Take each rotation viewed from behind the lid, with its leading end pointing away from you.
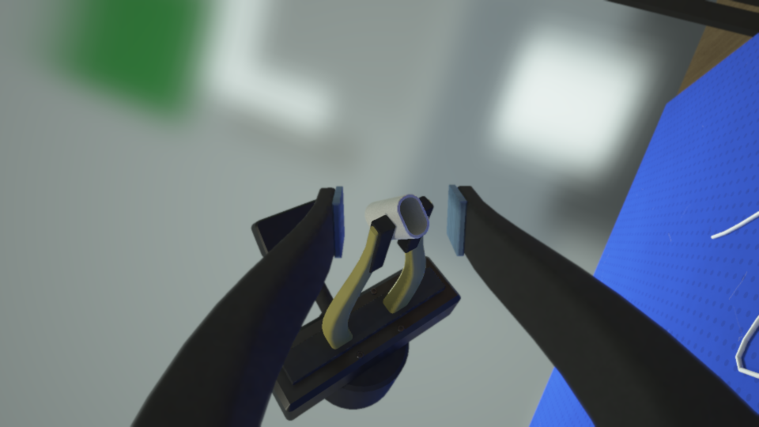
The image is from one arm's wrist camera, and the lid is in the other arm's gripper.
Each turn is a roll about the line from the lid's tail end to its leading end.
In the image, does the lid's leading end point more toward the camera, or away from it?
Toward

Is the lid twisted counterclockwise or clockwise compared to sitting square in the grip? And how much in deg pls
Clockwise, 2.5 degrees
